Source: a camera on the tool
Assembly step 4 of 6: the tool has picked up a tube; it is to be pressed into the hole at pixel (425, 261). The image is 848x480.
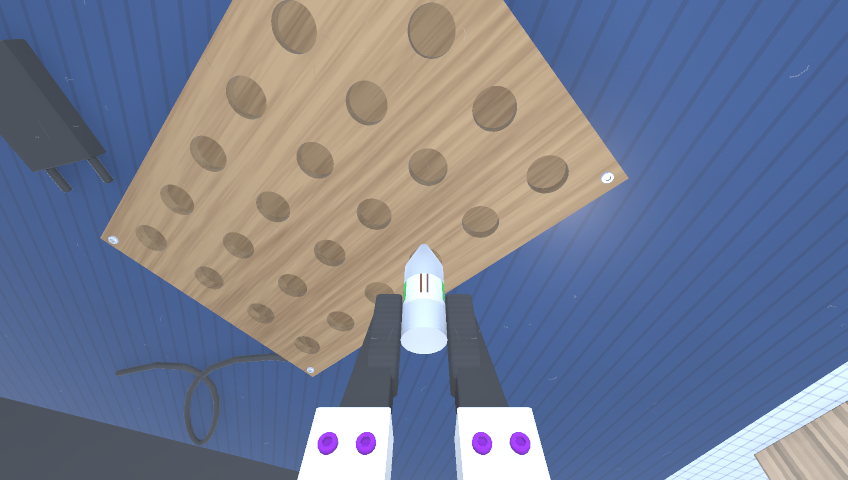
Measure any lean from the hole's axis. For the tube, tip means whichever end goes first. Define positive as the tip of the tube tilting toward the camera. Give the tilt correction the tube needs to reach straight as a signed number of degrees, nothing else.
-6
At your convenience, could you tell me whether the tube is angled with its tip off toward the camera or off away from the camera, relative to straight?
Toward
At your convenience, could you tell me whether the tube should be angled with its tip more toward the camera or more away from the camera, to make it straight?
Away
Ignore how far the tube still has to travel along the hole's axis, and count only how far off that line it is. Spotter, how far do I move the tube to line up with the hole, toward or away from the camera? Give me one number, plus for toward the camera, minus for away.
-16 mm
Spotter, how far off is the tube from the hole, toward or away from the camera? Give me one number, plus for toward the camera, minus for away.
+16 mm
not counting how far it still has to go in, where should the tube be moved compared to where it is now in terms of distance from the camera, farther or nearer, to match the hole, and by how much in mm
farther, 16 mm
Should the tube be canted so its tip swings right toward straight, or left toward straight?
Right
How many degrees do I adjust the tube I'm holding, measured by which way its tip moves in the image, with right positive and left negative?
7°
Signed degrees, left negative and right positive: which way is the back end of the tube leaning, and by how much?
+7°
